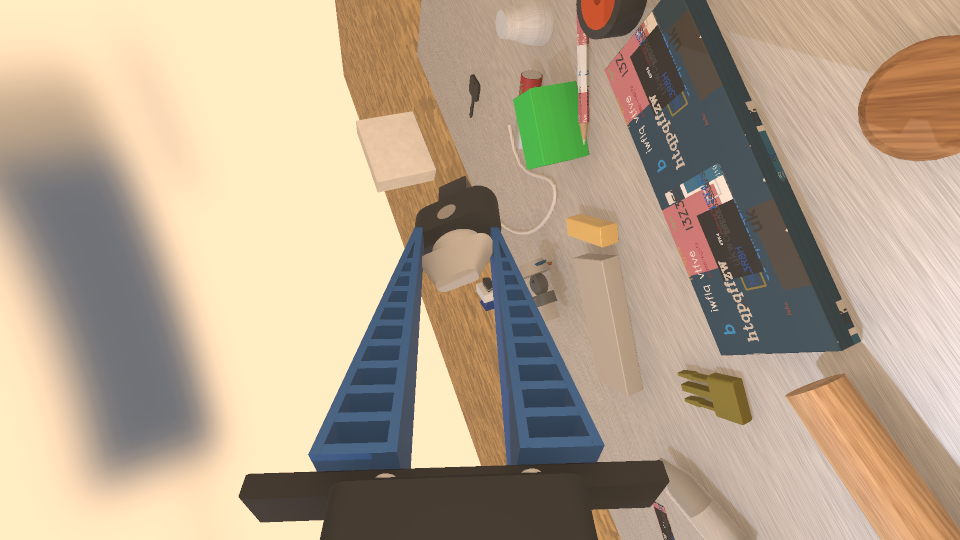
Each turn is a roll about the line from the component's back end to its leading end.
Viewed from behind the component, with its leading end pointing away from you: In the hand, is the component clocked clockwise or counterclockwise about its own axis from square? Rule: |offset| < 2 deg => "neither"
Counterclockwise

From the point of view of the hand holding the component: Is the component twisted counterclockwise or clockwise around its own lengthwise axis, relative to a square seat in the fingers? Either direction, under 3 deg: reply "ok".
Counterclockwise

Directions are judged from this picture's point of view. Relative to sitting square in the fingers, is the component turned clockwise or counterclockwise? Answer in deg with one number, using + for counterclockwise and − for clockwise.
+27
